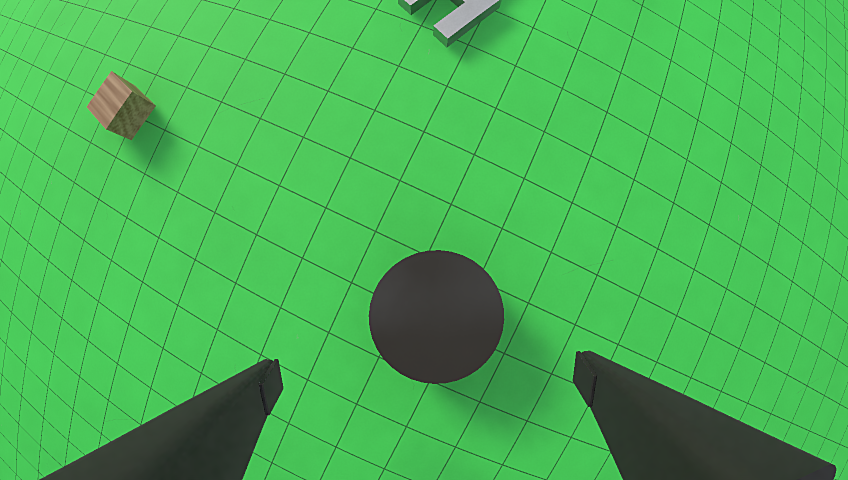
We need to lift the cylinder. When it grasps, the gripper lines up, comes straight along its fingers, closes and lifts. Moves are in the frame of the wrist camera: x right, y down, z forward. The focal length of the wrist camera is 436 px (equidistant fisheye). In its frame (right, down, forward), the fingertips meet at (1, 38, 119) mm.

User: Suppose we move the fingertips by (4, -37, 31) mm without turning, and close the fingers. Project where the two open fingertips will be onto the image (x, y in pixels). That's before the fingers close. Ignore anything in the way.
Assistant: (315, 246) and (557, 239)

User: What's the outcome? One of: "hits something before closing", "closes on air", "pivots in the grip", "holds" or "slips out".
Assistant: slips out
